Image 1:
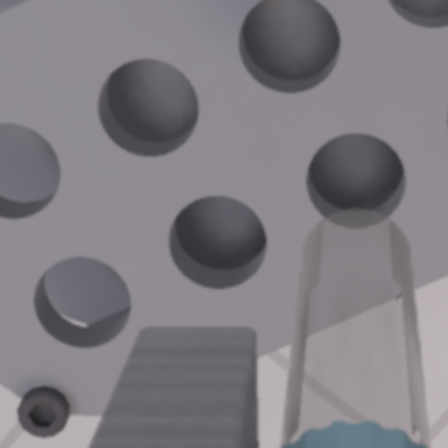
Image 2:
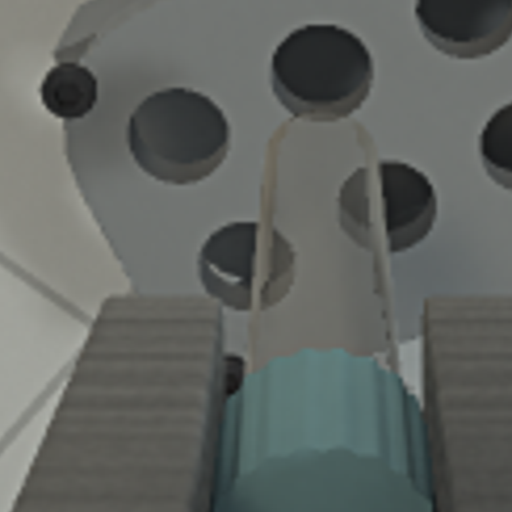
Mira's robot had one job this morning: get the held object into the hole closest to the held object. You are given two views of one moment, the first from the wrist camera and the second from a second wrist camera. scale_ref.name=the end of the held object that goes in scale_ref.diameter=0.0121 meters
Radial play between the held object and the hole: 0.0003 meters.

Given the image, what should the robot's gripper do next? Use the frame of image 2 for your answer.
It's lined up and straight, so slide it straight in.
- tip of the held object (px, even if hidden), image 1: (356, 258)
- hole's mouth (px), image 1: (356, 181)
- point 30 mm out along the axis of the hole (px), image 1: (356, 259)
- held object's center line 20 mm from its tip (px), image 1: (356, 327)
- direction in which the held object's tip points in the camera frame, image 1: [0.00, -0.28, 0.96]
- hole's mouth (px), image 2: (321, 73)
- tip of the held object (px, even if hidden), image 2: (321, 160)
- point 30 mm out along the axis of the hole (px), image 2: (321, 160)
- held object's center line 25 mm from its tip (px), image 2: (321, 259)
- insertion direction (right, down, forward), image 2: [0.00, -0.34, 0.94]
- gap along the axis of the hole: 2.98 cm
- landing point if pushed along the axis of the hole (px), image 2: (321, 73)
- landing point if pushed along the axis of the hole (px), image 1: (356, 181)
